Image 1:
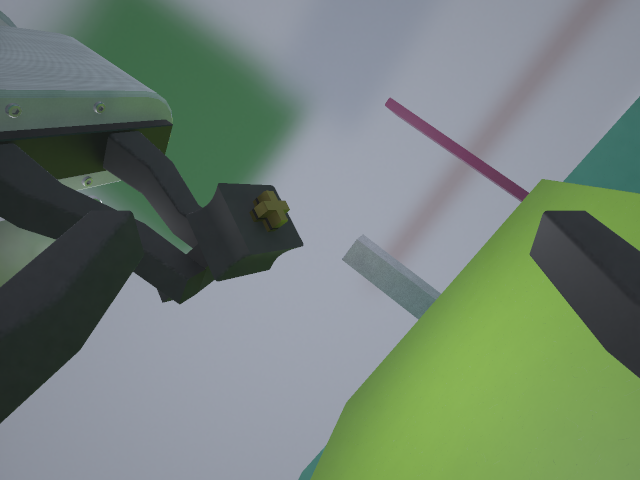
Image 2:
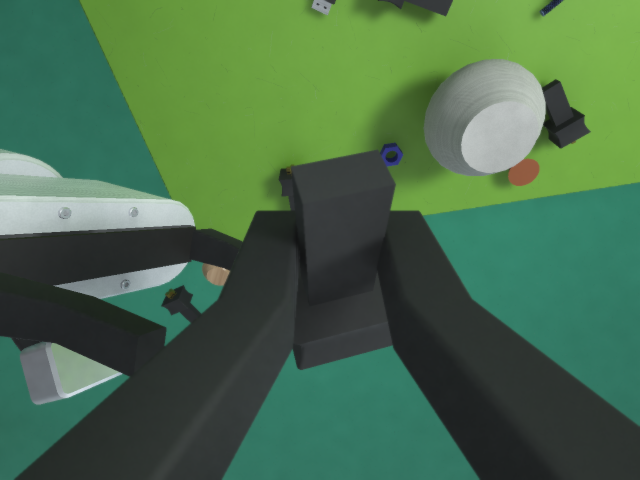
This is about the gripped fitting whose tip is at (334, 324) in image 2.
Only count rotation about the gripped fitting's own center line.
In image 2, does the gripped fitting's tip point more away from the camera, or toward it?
Away

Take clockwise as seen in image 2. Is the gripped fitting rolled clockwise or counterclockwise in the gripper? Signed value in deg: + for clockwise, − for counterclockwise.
-15

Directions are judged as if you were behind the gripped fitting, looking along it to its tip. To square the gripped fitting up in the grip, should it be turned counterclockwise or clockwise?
Clockwise

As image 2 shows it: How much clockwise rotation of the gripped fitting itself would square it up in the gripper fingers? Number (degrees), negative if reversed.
15
